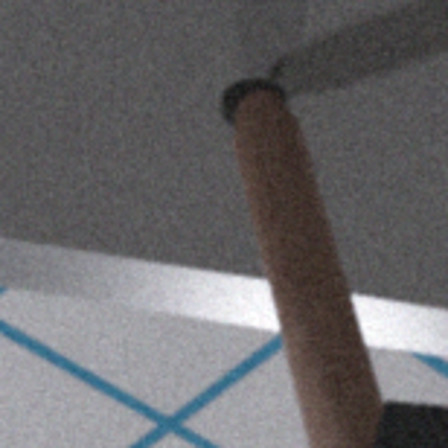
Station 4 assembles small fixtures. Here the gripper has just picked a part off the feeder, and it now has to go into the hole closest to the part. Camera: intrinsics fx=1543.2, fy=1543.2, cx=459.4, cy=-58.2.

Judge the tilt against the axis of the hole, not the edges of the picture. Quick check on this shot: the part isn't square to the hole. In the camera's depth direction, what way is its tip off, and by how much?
Toward the camera, 4°

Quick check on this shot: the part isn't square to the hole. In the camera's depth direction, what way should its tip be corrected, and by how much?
Away from the camera, 4°

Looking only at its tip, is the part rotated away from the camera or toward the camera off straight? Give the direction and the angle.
Toward the camera, 4°

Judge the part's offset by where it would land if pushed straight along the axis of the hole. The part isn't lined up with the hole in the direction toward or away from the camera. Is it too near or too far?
Too near

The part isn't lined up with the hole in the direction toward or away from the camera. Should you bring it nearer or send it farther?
Farther

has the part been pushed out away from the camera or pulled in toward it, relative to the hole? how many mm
pulled in toward the camera, 1.3 mm

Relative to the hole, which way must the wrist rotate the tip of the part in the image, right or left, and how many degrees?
Right, 13 degrees

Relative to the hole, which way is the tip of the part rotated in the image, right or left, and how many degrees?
Left, 13 degrees

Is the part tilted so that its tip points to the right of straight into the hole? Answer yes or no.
no
